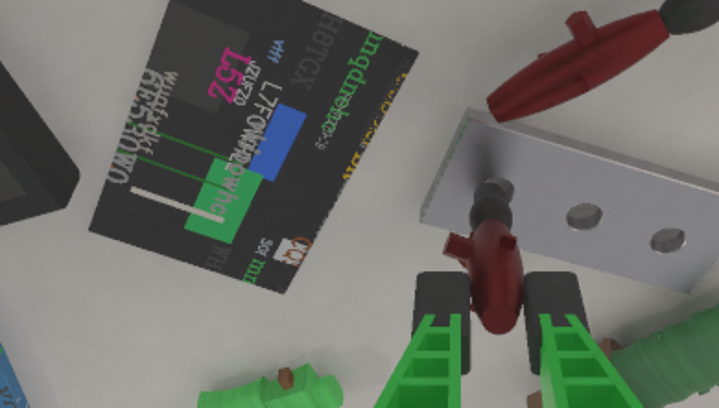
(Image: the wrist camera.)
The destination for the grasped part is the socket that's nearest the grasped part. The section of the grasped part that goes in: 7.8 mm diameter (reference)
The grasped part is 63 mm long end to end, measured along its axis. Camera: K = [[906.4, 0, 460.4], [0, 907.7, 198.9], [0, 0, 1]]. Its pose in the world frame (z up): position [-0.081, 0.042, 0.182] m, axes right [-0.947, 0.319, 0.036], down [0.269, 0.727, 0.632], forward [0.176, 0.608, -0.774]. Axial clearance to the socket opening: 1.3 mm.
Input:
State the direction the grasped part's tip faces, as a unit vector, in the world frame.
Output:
[0.07, 0.30, -0.95]
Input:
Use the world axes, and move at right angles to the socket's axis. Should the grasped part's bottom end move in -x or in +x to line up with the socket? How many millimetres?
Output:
-x, 1.7 mm
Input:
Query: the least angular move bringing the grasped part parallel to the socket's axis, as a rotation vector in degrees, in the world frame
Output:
[-18, 4, 0]
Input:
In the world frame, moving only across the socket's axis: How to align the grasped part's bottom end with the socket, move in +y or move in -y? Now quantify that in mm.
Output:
+y, 0.4 mm
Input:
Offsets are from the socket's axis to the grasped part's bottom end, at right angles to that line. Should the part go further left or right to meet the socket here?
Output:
right
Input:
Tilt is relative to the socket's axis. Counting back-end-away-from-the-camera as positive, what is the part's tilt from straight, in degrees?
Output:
-18 degrees
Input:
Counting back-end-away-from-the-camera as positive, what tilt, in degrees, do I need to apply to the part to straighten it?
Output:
18 degrees
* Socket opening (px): (496, 192)
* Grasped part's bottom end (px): (489, 196)
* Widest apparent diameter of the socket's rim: 36 px
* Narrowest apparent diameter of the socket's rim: 28 px
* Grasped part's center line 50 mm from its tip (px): (496, 288)
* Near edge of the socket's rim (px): (494, 178)
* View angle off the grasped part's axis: 21 deg
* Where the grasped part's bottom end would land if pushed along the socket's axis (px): (488, 193)
